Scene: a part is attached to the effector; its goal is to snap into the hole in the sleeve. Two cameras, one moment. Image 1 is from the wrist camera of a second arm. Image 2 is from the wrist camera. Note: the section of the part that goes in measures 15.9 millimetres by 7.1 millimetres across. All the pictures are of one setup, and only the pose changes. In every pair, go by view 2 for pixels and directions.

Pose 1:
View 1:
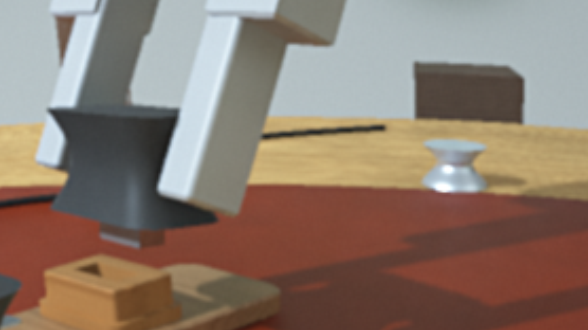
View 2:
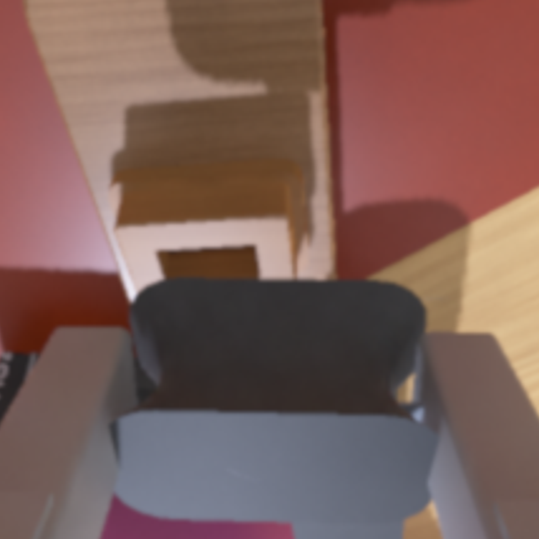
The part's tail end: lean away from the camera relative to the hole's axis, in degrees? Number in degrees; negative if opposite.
-5

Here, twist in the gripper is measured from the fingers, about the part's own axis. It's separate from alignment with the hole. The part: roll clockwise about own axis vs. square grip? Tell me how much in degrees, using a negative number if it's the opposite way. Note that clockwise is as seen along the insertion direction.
-1

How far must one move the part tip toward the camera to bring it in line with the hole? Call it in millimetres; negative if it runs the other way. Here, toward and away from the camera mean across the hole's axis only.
-1.1

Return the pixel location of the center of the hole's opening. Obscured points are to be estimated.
(208, 264)

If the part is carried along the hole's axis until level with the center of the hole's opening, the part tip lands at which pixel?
(279, 264)

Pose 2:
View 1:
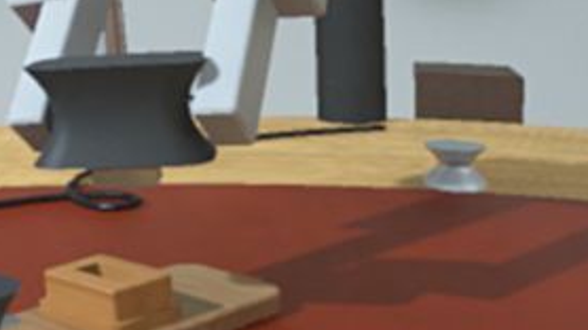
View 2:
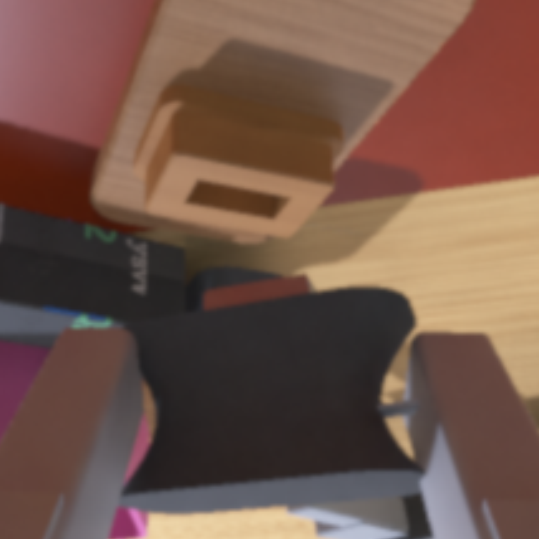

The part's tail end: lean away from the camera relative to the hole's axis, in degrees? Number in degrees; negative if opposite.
+2

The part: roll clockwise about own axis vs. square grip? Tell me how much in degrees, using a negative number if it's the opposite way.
-17

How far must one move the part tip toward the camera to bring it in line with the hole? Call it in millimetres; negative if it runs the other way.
-8.0

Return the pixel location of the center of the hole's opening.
(237, 200)

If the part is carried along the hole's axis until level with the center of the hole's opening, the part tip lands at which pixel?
(258, 172)

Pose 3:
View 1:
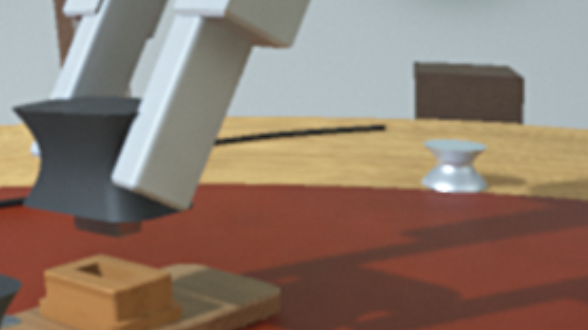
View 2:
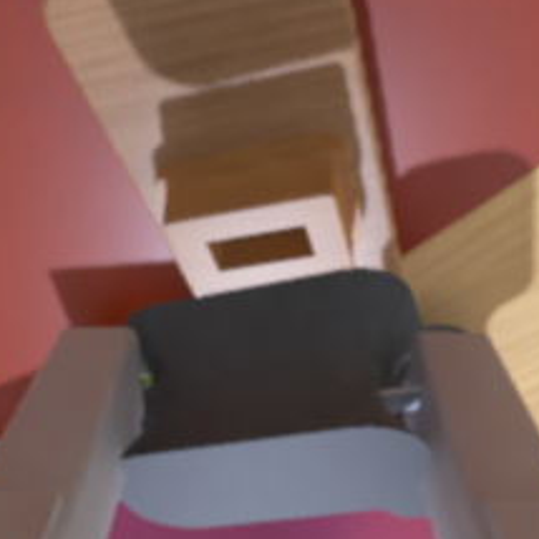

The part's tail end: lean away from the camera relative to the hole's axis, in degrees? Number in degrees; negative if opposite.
0

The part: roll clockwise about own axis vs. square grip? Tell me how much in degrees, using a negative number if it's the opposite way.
-18

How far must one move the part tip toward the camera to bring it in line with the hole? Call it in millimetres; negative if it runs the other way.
-0.4

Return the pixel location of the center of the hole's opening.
(260, 249)

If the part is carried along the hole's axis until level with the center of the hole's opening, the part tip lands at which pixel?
(272, 247)
